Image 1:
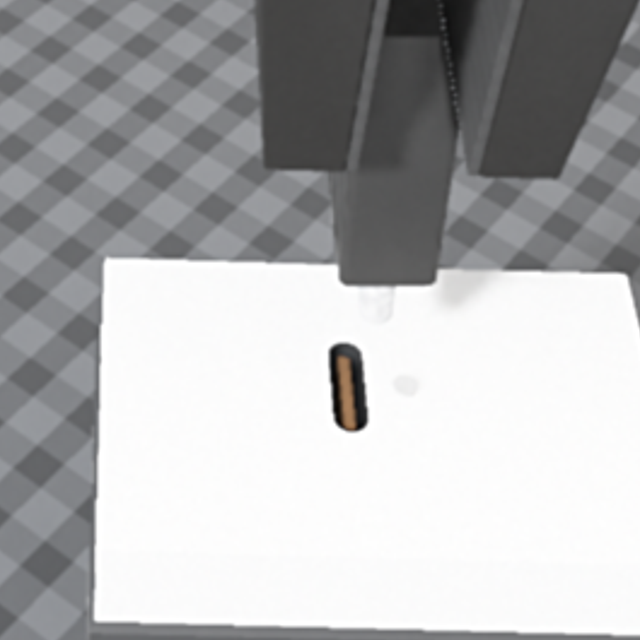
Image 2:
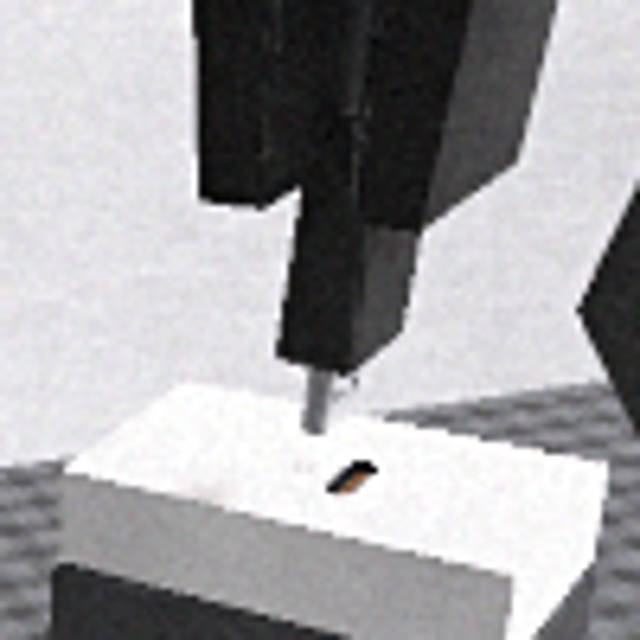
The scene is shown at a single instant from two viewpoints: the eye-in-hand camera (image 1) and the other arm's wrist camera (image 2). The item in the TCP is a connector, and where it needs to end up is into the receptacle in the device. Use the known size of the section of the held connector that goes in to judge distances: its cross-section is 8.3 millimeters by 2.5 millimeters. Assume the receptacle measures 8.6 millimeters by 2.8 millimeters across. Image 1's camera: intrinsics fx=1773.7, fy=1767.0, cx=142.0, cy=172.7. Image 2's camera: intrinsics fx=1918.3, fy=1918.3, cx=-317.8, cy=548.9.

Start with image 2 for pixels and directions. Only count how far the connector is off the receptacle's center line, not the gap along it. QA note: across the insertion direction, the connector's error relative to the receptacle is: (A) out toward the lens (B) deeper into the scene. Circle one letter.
A
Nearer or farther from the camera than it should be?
nearer
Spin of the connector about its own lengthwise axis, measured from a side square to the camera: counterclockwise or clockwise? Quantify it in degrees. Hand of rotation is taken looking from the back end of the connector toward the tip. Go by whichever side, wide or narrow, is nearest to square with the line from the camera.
Can't tell exactly from this view: probably between 30° clockwise and 1° counterclockwise. A closer look or another angle would help.
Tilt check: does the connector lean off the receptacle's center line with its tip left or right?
left
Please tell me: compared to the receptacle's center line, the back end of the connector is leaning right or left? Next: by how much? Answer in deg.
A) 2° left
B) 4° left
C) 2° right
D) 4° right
D
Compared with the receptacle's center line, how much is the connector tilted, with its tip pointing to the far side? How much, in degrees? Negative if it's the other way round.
1
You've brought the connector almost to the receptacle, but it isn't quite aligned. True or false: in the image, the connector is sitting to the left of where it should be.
True
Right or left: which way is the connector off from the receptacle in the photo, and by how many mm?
Left, 2.6 mm
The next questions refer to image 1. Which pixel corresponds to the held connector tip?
(372,283)
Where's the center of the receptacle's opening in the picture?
(348,386)
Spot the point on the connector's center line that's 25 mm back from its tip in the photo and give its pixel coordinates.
(400,31)
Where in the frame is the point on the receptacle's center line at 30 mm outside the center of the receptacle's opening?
(407,99)
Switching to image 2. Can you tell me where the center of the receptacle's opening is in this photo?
(351,477)
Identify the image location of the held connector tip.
(326,420)
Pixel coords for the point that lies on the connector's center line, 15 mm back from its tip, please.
(354,260)
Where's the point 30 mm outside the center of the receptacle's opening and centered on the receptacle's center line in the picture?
(386,155)
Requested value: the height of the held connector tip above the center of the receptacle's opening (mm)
6.9 mm
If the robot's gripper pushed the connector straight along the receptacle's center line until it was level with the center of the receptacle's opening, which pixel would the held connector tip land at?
(318,491)
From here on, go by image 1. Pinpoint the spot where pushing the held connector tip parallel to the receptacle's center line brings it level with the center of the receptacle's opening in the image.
(360,341)
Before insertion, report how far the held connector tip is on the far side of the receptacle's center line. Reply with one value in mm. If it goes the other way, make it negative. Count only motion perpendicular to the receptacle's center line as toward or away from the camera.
4.5
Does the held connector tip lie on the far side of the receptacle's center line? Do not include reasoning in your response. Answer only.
yes
